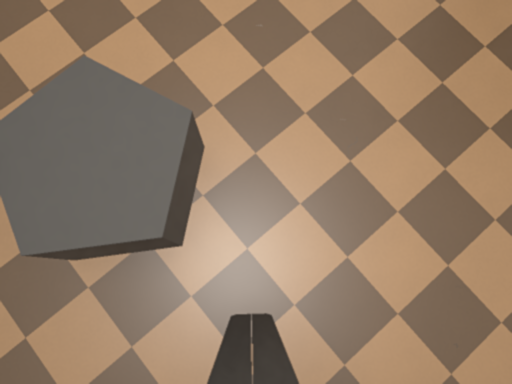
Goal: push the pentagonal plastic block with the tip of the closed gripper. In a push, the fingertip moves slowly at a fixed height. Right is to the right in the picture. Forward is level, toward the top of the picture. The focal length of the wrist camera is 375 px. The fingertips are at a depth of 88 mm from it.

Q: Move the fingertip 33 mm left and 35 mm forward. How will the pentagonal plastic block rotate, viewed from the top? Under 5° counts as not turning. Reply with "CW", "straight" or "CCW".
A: straight
